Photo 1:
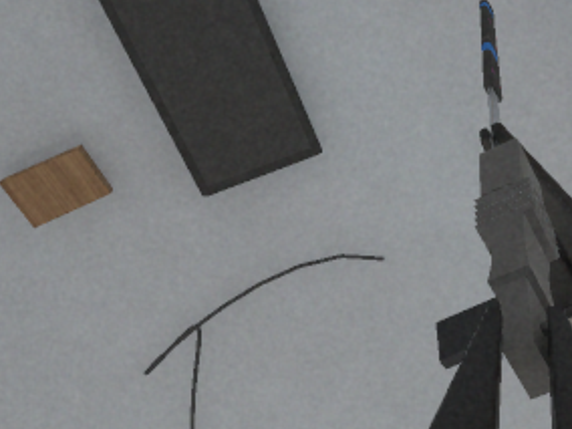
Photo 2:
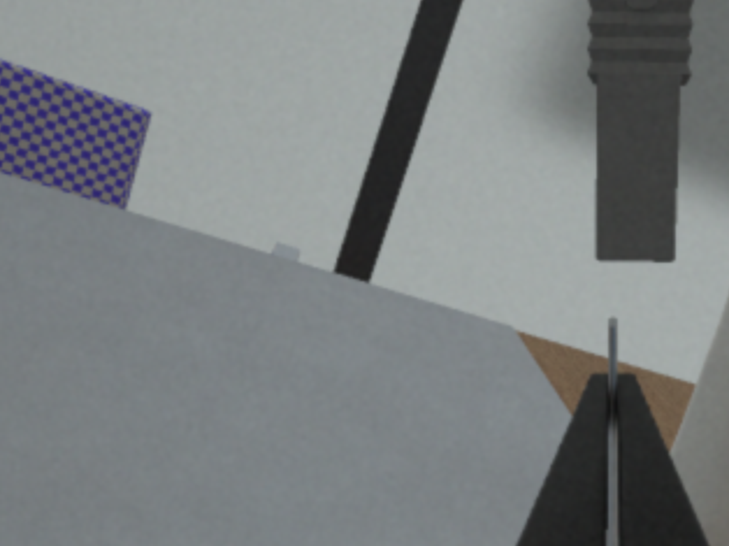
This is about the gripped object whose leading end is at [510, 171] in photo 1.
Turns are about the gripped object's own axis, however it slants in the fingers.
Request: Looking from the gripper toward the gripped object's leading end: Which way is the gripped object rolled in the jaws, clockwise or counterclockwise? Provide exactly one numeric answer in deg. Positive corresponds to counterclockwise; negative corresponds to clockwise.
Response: 24

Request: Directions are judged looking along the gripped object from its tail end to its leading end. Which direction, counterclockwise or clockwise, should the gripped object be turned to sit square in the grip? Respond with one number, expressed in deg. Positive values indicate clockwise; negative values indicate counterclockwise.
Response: 24

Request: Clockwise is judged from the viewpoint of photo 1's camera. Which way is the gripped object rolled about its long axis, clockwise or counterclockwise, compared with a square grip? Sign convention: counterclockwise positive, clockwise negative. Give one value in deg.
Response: 24
